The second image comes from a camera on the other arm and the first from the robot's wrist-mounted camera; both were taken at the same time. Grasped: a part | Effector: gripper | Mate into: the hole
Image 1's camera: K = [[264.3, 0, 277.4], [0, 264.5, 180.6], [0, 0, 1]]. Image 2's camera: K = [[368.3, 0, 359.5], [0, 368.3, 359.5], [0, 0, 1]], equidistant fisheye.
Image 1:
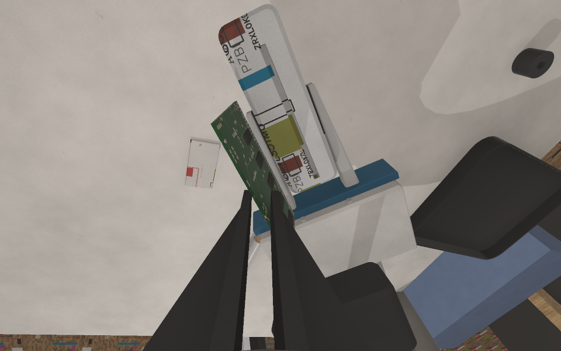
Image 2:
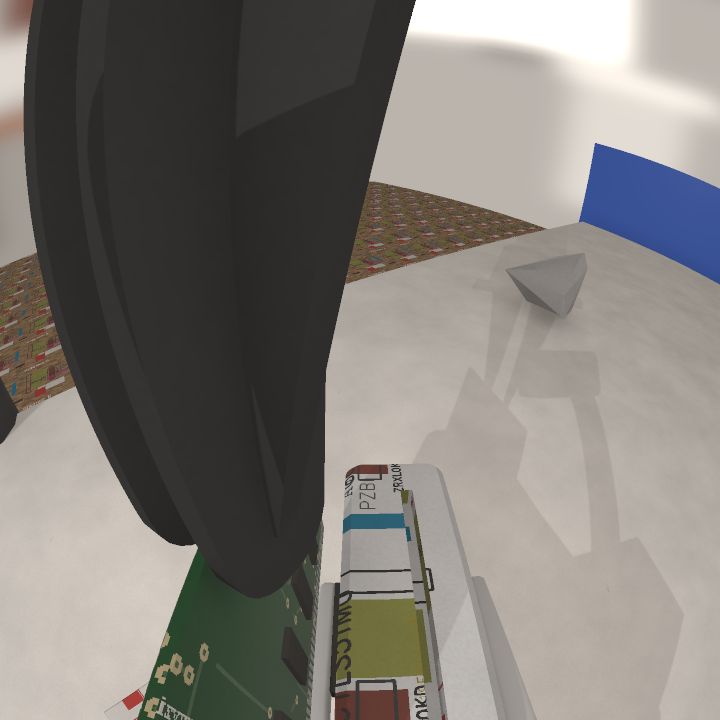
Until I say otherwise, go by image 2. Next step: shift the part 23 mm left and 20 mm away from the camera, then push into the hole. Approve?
No. That move goes the wrong way. Tilt the part's back end 5° right, pivoting on its leading end. Shift the part 23 mm right and 20 mm away from the camera. Then slide it straight in.
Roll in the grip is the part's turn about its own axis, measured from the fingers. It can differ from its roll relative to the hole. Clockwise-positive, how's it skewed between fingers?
-28°
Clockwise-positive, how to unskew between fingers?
+28°
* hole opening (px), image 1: (292,118)
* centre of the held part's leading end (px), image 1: (267,163)
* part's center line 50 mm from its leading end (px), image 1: (259,206)
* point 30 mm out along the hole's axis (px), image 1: (298,130)
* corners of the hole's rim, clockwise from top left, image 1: (258,46), (265,43), (319,176), (314,179)
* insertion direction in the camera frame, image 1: [-0.05, -0.41, 0.91]
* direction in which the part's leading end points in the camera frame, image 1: [0.03, -0.44, 0.90]
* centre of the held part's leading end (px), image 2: (309,667)
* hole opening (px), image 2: (422,602)
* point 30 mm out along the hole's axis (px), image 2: (441,519)
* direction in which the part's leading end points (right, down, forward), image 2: [0.09, 0.93, 0.37]
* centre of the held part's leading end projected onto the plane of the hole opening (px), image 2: (311,671)
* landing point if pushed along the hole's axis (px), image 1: (267,161)
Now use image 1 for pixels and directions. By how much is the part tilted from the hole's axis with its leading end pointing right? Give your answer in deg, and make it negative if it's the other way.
5
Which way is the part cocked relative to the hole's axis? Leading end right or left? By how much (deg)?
right, 5°
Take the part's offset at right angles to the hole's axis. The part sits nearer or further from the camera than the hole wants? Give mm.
Further, 23 mm.
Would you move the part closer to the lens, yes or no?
Yes
